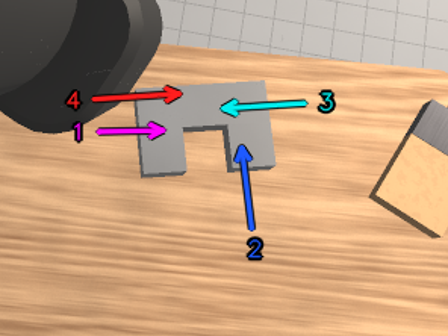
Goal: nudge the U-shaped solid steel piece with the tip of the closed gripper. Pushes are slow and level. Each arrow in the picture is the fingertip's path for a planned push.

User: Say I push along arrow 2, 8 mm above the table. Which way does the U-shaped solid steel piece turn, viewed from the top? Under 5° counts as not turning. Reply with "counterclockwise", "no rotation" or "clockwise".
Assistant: counterclockwise
